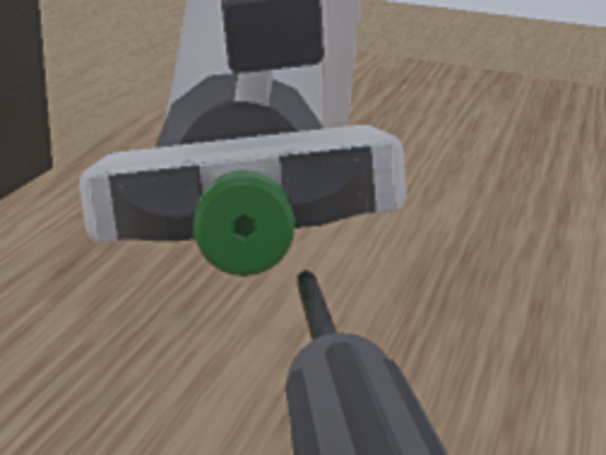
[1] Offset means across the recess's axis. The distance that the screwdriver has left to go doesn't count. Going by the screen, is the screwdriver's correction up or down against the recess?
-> The correction is up on the screen.
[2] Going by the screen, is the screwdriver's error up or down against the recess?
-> The error is down on the screen.
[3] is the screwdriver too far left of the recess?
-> no
